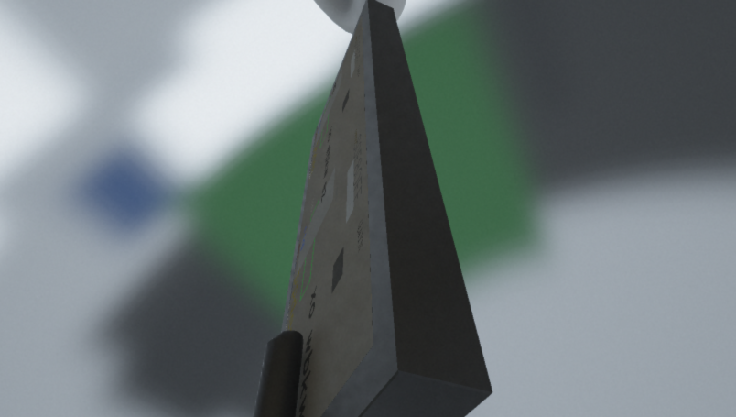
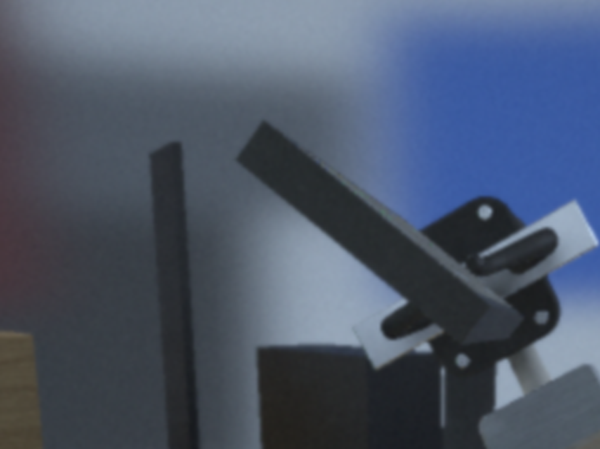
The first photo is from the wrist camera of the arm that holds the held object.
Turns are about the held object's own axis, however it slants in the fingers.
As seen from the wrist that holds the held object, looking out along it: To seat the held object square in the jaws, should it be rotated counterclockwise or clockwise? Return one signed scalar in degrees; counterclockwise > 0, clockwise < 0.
22
